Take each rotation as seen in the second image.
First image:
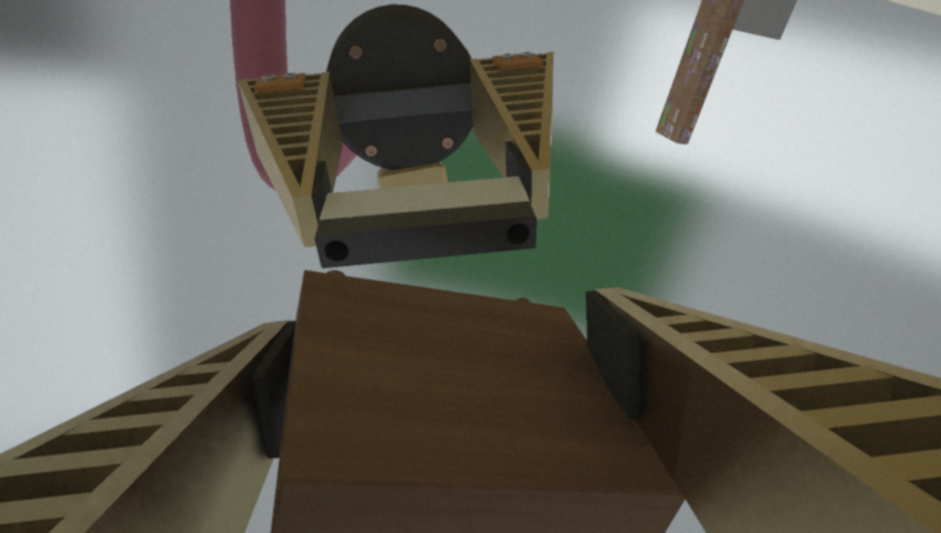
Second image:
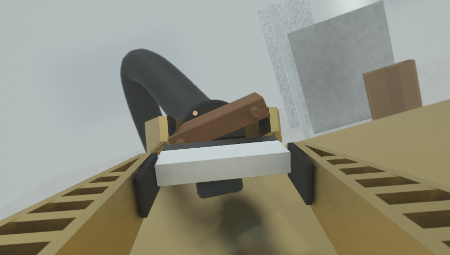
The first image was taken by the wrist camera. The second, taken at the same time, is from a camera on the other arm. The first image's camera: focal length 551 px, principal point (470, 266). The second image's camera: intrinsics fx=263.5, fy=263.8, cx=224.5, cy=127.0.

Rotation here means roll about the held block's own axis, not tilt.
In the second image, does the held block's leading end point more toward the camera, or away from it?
Toward
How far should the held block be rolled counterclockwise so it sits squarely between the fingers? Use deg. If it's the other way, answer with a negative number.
-20
